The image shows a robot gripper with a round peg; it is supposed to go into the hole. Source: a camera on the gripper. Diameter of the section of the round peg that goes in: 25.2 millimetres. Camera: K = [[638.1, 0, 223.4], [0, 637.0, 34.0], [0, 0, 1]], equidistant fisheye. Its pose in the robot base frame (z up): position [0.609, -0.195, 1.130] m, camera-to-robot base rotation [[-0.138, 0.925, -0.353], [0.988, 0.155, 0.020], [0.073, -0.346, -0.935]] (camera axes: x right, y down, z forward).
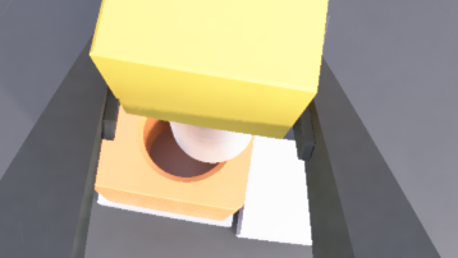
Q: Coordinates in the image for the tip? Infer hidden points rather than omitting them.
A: (212, 121)

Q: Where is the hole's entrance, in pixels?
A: (186, 133)

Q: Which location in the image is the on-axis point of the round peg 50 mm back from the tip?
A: (215, 82)

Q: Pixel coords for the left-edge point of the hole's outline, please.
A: (142, 132)

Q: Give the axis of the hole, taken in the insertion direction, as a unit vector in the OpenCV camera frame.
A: [-0.07, 0.35, 0.94]

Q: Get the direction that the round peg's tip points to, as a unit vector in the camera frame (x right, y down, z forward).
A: [-0.03, 0.31, 0.95]

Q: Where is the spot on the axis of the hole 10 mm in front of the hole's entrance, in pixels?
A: (187, 127)

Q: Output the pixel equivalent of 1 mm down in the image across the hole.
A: 2.8

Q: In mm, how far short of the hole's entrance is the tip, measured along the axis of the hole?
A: Hard to tell from nearly end-on: roughly 24 to 48 mm. A look from the side would help.

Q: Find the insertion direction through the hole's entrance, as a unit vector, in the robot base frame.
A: [0.00, 0.00, -1.00]

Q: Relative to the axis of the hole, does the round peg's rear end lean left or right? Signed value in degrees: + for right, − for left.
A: -3

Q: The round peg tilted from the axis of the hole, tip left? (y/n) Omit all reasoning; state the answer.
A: no

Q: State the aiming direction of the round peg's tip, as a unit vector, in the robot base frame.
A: [-0.04, 0.04, -1.00]

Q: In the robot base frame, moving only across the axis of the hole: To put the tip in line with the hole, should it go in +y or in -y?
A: -y

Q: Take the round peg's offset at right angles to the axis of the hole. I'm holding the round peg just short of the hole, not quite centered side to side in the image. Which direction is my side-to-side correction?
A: Leftward.

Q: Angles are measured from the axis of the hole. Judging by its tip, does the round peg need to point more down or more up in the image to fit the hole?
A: down

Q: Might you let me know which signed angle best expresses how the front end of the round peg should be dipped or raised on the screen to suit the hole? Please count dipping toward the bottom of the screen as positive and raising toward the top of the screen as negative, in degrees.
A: +2°

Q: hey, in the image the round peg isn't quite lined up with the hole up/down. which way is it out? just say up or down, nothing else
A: down

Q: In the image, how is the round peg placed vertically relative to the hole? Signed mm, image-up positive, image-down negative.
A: -2.2 mm

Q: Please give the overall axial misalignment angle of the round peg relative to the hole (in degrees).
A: 3 degrees
